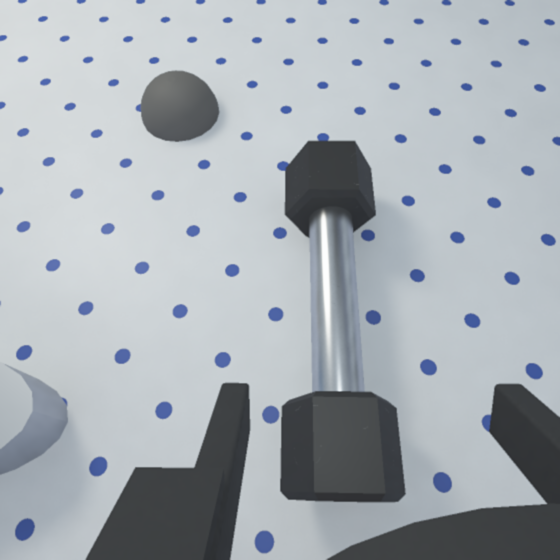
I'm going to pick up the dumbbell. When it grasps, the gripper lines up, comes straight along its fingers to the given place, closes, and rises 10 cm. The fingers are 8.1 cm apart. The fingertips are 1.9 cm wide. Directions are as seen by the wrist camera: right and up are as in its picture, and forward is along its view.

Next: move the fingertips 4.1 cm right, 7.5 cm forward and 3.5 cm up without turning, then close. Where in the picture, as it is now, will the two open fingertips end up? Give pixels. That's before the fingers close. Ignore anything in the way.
(339, 296) and (495, 296)

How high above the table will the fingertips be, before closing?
1.9 cm

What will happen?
A finger hits the dumbbell on the way in.
